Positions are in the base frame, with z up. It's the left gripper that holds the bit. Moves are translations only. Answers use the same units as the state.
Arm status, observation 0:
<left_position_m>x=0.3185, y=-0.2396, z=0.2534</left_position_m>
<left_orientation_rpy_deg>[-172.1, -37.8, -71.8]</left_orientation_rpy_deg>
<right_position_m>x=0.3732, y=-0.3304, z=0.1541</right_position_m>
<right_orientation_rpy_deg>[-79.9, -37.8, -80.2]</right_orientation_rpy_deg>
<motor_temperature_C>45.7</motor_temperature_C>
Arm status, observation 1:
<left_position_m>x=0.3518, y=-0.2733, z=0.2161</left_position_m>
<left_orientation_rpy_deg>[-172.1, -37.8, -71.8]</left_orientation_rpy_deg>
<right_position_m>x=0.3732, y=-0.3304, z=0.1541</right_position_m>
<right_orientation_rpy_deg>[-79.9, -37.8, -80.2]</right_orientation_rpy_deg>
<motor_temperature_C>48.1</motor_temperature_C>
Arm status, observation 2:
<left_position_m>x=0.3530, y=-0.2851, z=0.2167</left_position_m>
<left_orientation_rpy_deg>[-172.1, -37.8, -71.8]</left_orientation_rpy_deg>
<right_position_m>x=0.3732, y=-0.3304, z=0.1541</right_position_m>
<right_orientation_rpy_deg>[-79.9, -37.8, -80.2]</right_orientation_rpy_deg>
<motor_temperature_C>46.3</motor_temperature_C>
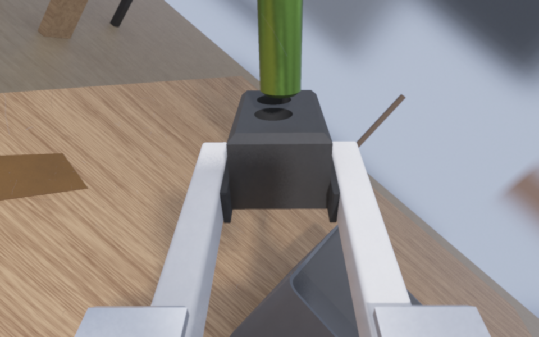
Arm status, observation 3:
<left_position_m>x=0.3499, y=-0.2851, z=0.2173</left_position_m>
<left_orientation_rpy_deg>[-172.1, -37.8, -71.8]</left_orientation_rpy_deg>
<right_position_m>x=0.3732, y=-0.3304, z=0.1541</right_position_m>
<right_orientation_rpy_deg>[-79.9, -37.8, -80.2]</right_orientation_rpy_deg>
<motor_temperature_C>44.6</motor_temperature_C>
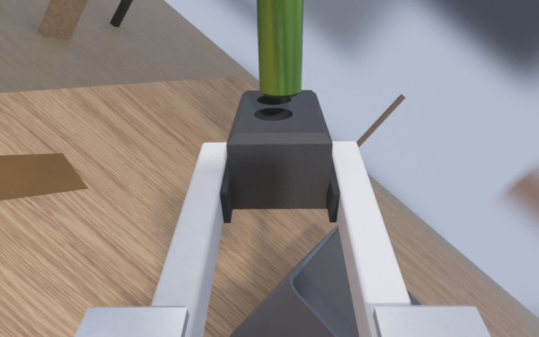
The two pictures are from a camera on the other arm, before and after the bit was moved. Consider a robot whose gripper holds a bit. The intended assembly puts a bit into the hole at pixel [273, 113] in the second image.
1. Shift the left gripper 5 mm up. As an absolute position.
x=0.3499, y=-0.2851, z=0.2223
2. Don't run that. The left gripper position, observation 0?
x=0.3185, y=-0.2396, z=0.2534
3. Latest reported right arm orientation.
[-79.9, -37.8, -80.2]
